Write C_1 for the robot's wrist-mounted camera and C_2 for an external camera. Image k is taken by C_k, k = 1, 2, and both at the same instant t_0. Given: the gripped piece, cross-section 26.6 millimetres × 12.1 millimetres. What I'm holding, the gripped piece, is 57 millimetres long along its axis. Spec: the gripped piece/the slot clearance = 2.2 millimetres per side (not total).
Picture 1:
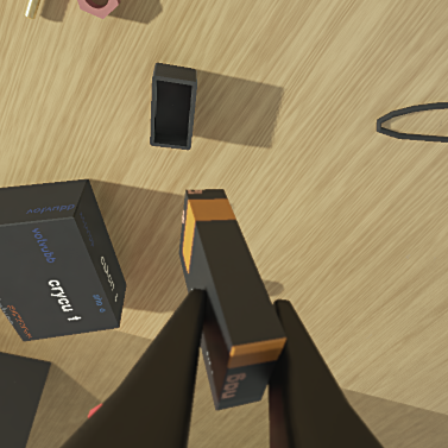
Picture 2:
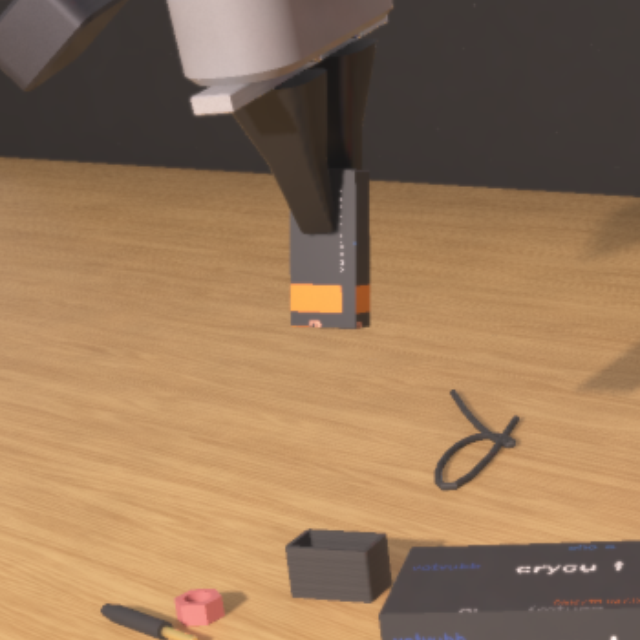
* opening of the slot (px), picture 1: (172, 115)
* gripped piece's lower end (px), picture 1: (200, 221)
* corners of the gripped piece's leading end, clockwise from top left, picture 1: (185, 188), (223, 188), (212, 250), (178, 252)
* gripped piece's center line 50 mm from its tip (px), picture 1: (241, 351)
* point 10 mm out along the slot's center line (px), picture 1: (172, 123)
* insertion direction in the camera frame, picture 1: [-0.16, -0.61, 0.78]
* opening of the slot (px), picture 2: (335, 540)
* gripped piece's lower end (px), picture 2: (330, 326)
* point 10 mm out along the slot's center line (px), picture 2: (332, 515)
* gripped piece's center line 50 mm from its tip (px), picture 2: (329, 188)
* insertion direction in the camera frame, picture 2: [0.08, 0.93, 0.35]
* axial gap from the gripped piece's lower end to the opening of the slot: 80.7 mm
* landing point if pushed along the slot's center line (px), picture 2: (354, 530)
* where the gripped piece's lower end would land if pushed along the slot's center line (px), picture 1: (195, 123)

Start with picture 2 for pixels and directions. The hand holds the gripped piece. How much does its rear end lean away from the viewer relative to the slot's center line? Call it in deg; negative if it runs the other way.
+8

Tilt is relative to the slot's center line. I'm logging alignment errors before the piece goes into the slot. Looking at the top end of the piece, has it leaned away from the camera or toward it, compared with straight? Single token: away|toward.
away

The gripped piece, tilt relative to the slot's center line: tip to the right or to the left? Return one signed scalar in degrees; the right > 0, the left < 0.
-6

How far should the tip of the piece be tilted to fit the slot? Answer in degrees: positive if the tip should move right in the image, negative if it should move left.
+6°

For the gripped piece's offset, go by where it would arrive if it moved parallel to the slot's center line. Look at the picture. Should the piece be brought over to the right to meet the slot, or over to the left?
left

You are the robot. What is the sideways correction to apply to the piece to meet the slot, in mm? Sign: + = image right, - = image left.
-7.6 mm

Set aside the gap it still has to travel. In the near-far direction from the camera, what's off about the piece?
It's too far from the camera.

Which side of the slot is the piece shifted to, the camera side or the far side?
The far side, 8.5 mm.

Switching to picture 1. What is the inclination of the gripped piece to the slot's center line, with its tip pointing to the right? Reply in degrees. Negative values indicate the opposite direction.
-10

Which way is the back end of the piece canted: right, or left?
It's canted right.
